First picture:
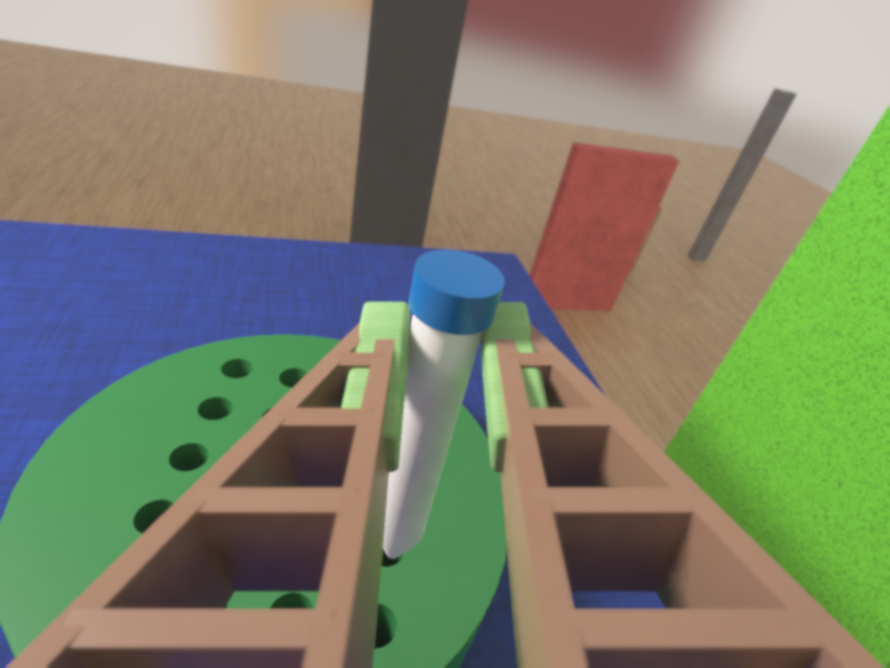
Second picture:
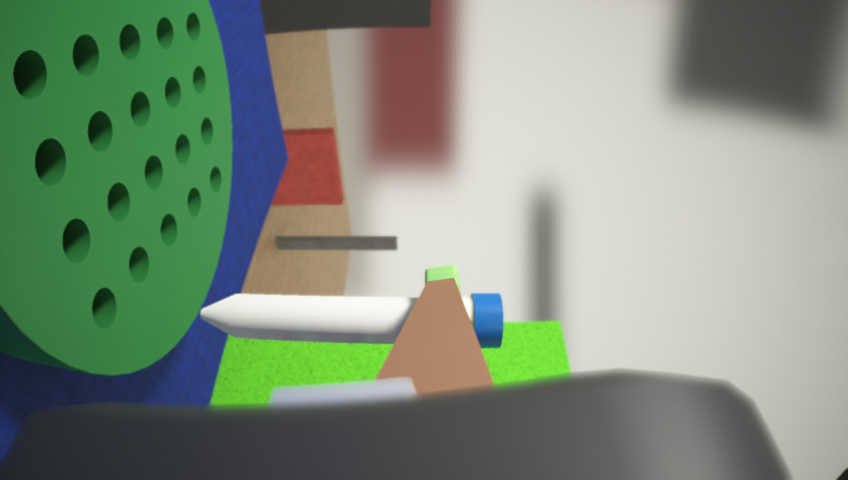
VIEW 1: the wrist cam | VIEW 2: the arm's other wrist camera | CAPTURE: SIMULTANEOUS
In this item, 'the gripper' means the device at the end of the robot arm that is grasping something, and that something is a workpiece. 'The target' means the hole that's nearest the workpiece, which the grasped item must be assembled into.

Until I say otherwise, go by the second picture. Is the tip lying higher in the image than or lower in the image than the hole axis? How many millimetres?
higher, 0.5 mm

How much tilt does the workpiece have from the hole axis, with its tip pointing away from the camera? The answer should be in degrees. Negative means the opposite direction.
0

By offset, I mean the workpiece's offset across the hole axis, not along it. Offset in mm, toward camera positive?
-0.7 mm

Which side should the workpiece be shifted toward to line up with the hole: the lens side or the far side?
the lens side

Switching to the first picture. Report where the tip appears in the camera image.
(392, 552)

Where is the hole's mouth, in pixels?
(375, 625)

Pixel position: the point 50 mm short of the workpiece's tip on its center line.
(423, 426)

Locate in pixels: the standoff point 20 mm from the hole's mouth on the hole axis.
(383, 593)

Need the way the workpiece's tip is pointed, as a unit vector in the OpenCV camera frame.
[-0.19, 0.79, 0.58]

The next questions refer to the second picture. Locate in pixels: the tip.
(202, 313)

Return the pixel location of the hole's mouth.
(104, 308)

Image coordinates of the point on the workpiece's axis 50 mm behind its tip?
(360, 320)

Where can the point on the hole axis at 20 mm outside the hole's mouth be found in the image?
(149, 311)

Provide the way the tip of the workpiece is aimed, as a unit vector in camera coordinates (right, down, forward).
[-1.00, -0.01, -0.01]

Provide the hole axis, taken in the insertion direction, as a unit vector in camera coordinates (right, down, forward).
[-1.00, 0.00, -0.02]

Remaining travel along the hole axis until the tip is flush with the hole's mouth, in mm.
40.4 mm

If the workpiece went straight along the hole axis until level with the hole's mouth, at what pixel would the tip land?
(105, 306)

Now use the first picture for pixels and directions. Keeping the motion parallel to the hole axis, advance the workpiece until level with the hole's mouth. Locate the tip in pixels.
(376, 622)

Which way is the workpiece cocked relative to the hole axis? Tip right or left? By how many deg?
0°
